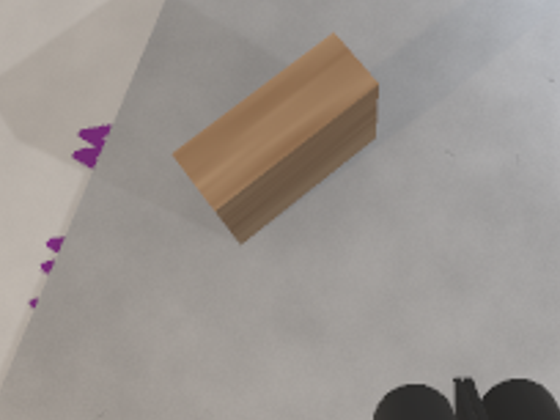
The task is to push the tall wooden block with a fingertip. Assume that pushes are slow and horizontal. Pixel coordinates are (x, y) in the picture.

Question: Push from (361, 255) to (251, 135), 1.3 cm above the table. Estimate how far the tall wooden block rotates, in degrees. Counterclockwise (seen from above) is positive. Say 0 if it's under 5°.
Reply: -41
